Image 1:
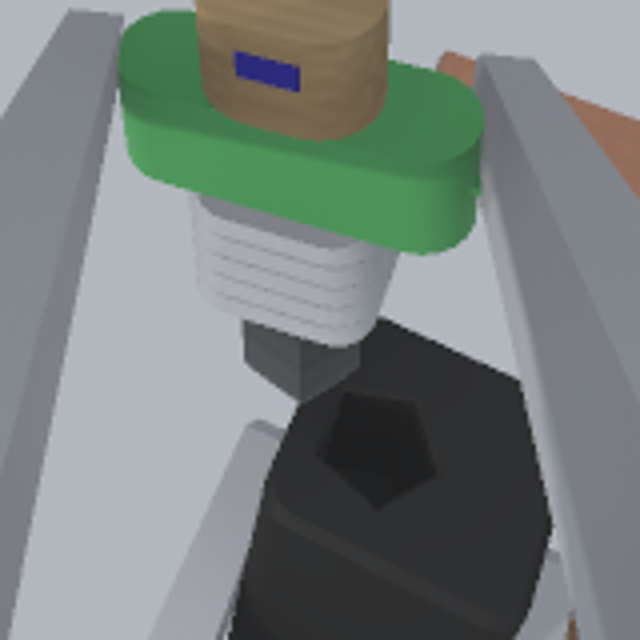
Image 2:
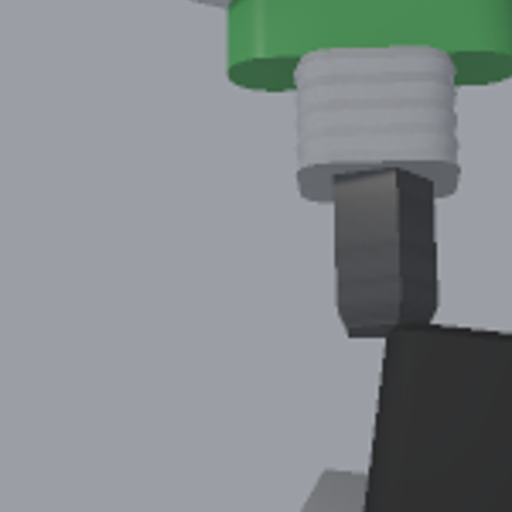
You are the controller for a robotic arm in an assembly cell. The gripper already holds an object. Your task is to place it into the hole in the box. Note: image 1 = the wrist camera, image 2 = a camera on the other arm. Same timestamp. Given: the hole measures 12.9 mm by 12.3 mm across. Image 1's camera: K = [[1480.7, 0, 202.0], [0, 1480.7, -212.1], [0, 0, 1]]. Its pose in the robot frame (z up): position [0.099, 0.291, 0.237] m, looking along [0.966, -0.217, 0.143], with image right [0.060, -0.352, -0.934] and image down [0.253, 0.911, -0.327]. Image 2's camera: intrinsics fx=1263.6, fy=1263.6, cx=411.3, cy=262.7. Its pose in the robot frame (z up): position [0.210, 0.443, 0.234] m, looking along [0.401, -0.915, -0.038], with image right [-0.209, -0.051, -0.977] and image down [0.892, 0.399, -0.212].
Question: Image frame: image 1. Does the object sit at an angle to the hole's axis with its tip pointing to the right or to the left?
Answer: right

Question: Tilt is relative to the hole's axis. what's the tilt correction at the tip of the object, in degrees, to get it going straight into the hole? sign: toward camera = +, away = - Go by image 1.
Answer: -2°

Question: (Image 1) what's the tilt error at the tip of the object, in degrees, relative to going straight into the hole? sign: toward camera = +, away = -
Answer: +2°

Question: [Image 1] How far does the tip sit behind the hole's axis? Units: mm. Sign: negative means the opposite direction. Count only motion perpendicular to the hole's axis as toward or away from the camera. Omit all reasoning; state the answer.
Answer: 5.3

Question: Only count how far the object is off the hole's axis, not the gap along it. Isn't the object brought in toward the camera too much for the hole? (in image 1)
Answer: No

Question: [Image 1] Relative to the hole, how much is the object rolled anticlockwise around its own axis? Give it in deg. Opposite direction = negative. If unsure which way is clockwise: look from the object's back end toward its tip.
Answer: 3

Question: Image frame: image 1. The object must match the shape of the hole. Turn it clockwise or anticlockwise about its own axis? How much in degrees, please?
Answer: clockwise, 3 degrees

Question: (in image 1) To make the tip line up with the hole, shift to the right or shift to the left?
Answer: right

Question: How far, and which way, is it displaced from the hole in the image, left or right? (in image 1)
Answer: 10.5 mm left
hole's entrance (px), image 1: (379, 442)
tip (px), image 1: (302, 362)
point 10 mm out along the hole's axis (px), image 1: (394, 397)
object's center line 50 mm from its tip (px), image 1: (292, 49)
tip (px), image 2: (383, 331)
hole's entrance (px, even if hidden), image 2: (475, 345)
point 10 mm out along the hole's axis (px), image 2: (485, 260)
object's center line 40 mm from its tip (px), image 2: (372, 16)
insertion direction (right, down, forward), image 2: [-0.12, 0.97, -0.20]
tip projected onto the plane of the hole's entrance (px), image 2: (382, 339)
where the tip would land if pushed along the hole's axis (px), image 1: (301, 366)

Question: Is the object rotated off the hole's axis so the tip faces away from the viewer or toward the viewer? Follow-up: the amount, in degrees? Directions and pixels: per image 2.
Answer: toward, 1 degree
